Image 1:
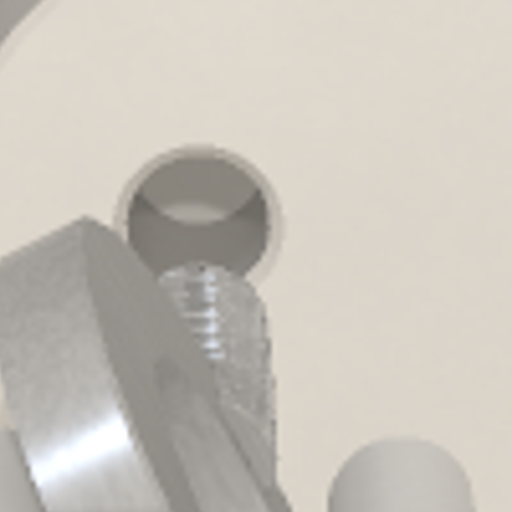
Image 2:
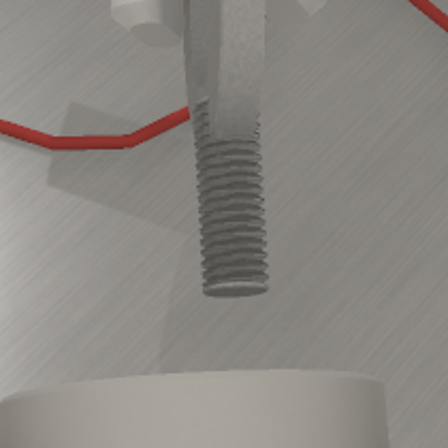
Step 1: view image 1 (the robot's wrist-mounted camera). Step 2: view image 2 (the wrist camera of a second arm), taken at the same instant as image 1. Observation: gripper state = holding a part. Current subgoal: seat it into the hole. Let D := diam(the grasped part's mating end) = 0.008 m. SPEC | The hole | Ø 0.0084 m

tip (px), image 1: (199, 328)
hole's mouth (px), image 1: (198, 228)
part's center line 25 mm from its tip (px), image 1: (199, 486)
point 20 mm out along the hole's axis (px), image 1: (199, 333)
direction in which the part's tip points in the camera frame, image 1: [0.01, -0.25, 0.97]
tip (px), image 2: (236, 292)
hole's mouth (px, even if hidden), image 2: (234, 385)
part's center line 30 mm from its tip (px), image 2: (221, 41)
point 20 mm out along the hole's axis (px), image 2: (224, 210)
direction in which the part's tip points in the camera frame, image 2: [0.05, 0.99, -0.15]
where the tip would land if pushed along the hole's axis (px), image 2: (242, 387)
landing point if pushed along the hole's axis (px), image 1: (199, 271)
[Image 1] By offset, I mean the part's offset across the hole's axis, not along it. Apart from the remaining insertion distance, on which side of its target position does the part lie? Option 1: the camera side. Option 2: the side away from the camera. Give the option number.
2
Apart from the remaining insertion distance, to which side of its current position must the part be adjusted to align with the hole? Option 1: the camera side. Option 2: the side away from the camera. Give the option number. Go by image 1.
1
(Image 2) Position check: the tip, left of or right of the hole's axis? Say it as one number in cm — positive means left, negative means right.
-0.1
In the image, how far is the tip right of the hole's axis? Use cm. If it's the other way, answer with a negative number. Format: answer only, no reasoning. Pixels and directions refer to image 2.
0.1
